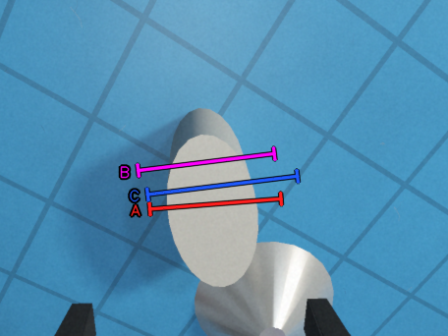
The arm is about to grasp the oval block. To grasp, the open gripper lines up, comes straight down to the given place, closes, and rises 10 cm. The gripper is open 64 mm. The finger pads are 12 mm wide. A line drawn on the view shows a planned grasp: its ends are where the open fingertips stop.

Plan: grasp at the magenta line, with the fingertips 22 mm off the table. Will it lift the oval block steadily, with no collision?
Yes.
